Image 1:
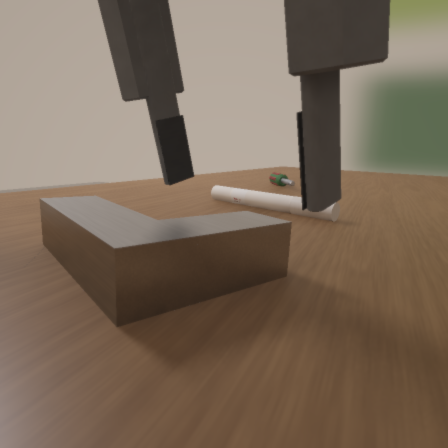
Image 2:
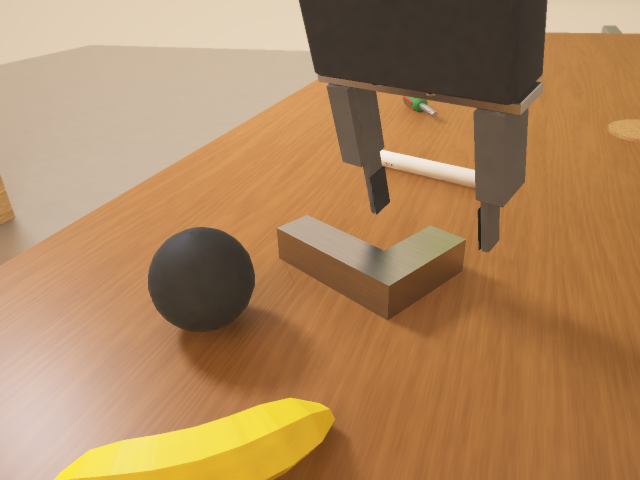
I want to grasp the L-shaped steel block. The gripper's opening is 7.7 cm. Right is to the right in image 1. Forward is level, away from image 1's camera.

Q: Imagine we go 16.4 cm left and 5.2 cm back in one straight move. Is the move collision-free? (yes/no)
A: no
